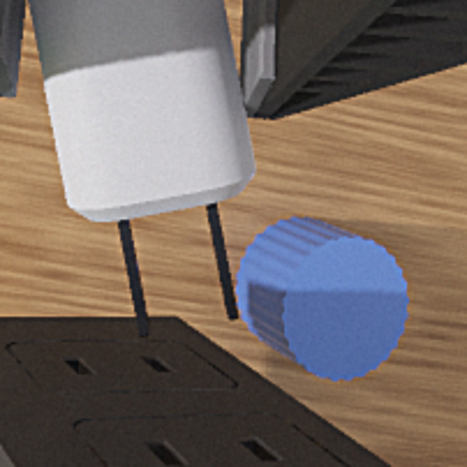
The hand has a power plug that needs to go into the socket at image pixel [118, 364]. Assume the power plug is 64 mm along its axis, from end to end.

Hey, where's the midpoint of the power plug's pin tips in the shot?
(188, 322)

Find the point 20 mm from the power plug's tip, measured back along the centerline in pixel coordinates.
(161, 184)

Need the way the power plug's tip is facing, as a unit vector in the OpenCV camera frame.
[0.19, 0.98, 0.01]

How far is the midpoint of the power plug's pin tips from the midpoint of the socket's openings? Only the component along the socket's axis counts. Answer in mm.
10.0 mm

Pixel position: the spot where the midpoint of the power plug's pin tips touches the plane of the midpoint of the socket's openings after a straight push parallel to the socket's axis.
(183, 392)

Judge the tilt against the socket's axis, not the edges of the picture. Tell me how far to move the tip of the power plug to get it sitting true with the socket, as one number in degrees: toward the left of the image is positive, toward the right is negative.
15°

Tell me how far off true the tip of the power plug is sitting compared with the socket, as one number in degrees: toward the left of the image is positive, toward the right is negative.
-15°

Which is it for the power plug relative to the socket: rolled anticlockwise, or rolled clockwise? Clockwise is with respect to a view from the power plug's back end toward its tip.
clockwise

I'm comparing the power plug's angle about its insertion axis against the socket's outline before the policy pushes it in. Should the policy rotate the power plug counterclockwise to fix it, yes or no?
Yes.

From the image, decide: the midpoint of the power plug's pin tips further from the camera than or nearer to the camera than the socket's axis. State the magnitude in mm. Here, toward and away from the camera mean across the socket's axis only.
nearer, 10.0 mm

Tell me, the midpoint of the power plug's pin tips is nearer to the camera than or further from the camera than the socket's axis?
nearer

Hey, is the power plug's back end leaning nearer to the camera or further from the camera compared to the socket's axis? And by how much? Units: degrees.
nearer, 4°

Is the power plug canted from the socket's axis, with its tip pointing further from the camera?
yes

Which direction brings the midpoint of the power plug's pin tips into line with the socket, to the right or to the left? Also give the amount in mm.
left, 9.7 mm

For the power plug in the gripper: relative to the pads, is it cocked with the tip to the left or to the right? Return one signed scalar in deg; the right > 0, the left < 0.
15
